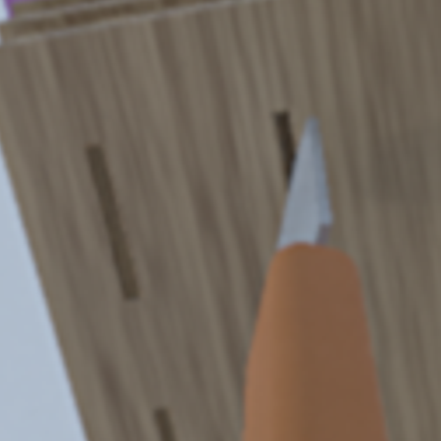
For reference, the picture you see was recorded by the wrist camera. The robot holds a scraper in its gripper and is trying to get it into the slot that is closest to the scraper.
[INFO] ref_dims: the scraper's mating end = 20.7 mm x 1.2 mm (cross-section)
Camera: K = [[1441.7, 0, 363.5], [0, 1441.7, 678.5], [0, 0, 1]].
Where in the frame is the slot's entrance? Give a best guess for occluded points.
x=296, y=192
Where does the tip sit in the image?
x=294, y=182
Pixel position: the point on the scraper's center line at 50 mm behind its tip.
x=300, y=295
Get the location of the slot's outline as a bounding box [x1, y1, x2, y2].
[273, 110, 317, 268]
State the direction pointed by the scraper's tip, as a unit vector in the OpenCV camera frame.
[-0.05, -0.53, 0.84]
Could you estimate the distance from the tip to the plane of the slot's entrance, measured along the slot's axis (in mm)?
2.3 mm
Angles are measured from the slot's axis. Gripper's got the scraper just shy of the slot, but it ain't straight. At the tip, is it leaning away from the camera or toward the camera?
Away
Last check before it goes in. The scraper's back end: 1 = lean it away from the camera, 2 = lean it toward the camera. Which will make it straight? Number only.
1
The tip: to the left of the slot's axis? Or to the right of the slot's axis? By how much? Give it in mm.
left, 0.2 mm
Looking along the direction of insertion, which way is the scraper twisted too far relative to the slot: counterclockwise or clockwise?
clockwise
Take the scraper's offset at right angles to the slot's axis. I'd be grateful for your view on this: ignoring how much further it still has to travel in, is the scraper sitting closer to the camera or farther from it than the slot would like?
closer
